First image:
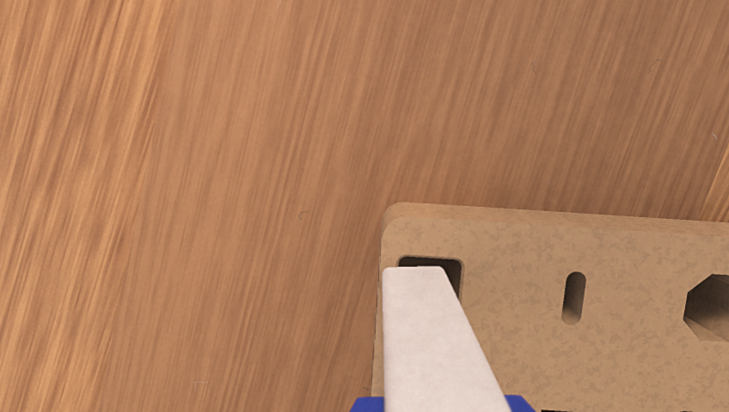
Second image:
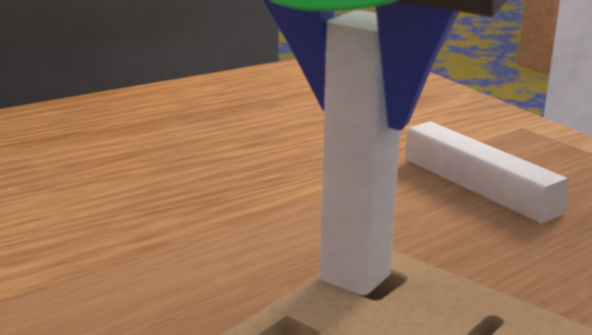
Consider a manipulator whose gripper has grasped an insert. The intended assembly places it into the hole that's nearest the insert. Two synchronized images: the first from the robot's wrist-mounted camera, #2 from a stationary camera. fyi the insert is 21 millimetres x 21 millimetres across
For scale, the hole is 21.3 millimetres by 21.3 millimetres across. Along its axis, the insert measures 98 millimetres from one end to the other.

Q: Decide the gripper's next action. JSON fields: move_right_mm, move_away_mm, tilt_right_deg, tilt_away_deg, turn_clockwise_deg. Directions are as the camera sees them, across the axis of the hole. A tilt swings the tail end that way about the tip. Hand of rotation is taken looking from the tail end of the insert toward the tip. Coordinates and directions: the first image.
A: {"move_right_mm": 5.4, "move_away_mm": -1.1, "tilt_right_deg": 0, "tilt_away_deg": 0, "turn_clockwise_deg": 5}
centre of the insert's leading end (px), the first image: (413, 296)
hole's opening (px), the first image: (428, 289)
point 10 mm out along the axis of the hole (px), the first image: (431, 299)
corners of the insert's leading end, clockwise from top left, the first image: (381, 267), (445, 266), (445, 326), (383, 327)
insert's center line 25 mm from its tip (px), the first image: (420, 328)
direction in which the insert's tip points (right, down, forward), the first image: [0.02, -0.15, 0.99]
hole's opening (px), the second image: (369, 279)
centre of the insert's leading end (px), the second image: (355, 275)
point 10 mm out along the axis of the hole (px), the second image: (370, 256)
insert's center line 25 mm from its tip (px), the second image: (358, 216)
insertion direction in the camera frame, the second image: [-0.01, 0.92, 0.40]
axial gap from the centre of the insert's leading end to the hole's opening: 1.1 mm
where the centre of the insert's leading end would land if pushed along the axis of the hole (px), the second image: (354, 277)
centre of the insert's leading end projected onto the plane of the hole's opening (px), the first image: (413, 295)
